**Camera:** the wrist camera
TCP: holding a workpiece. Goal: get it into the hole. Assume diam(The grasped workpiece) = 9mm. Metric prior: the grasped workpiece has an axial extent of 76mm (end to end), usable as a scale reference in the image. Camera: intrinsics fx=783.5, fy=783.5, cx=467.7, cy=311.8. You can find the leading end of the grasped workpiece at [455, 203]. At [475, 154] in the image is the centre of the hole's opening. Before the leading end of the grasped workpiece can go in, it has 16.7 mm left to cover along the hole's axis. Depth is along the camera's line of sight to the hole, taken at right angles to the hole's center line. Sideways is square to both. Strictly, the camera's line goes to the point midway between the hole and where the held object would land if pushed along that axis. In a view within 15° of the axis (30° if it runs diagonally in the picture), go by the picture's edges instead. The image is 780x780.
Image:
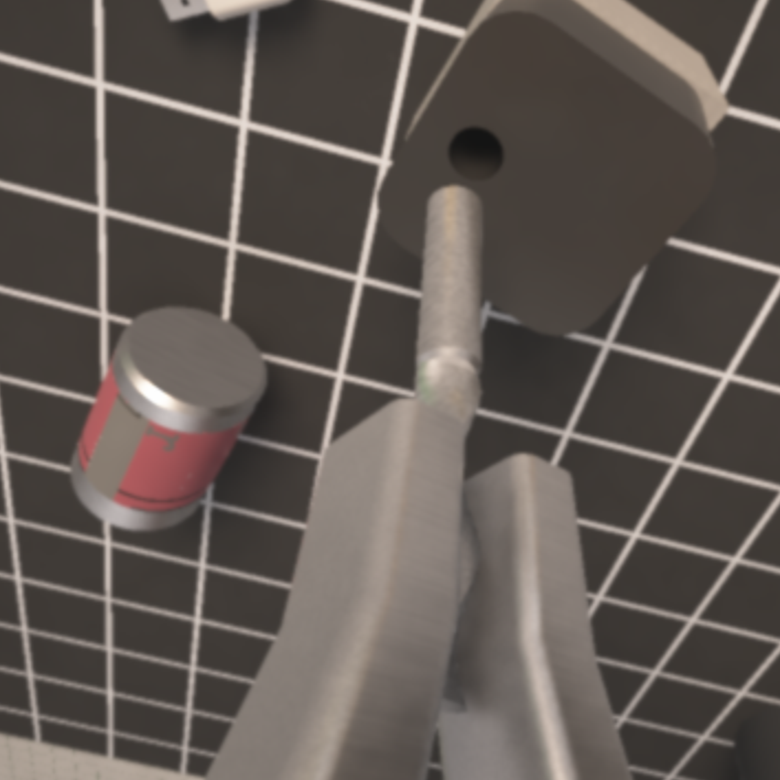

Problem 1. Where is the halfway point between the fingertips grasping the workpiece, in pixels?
[450, 465]
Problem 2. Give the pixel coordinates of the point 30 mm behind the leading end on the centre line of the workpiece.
[449, 347]
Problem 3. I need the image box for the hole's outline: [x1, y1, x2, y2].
[448, 126, 503, 180]
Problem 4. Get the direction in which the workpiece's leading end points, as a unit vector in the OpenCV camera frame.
[0.02, -0.76, 0.65]
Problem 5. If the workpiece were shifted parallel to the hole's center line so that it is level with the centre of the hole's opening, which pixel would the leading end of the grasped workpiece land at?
[472, 168]
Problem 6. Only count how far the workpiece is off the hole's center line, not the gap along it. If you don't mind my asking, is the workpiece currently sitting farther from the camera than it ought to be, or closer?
farther
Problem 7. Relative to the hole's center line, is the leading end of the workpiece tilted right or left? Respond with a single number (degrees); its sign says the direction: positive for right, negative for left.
-16
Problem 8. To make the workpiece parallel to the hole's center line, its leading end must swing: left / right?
Right
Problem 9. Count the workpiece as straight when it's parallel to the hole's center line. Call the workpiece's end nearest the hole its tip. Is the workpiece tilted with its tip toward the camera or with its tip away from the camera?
It's tilted 14° with its tip toward the camera.
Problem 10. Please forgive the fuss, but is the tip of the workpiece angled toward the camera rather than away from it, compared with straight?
Yes
